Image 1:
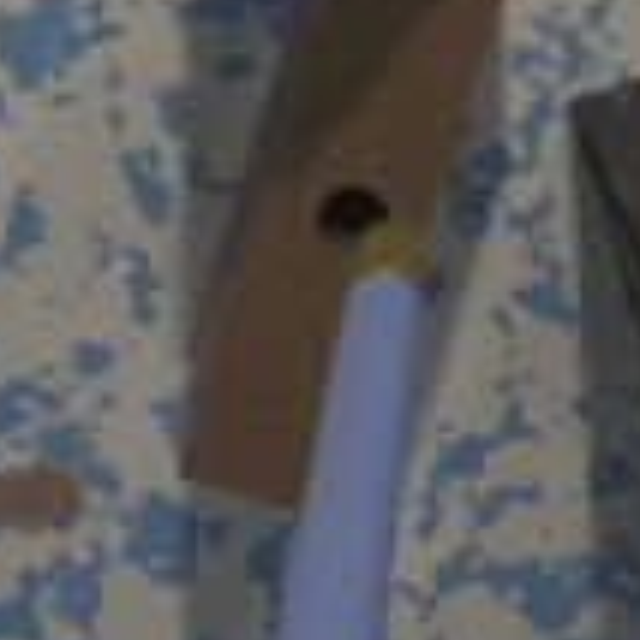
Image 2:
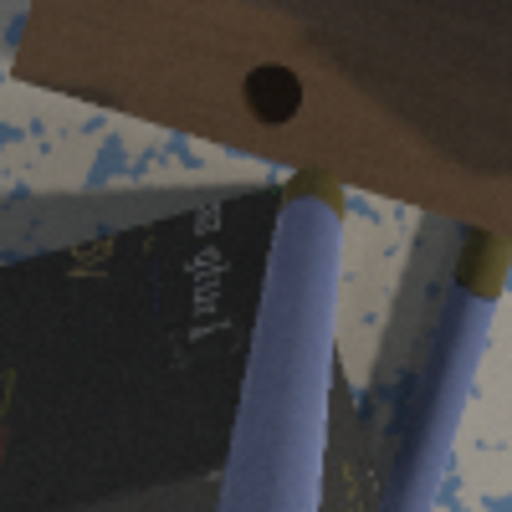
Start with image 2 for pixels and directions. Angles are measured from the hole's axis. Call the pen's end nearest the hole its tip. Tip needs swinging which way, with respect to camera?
Toward the camera.
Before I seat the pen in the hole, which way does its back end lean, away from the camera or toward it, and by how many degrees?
Toward the camera, by 10 degrees.
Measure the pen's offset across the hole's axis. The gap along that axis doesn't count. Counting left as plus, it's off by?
-5.1 mm
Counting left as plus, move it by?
5.1 mm
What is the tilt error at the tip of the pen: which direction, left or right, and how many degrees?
Right, 6°
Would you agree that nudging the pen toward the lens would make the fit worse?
No
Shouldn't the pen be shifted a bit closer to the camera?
Yes
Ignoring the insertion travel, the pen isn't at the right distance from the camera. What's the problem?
It's too far from the camera.
